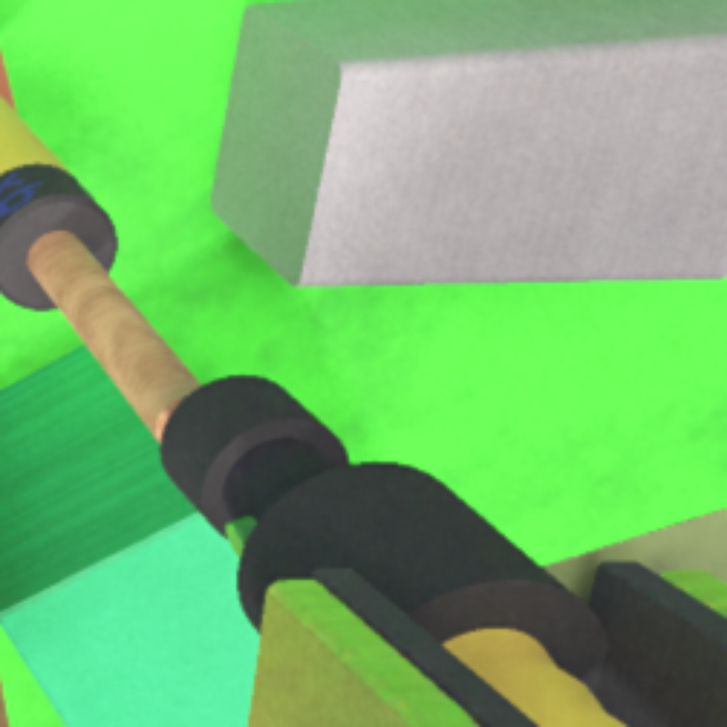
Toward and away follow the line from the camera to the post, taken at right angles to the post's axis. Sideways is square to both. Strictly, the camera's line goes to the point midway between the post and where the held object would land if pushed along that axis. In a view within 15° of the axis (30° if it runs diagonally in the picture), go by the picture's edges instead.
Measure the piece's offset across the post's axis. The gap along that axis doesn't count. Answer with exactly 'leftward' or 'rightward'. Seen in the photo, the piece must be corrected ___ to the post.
leftward

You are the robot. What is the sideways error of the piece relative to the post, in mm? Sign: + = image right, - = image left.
+1.7 mm

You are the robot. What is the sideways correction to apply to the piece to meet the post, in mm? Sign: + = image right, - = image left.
-1.7 mm

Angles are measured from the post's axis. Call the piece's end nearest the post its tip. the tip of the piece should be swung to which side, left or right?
right
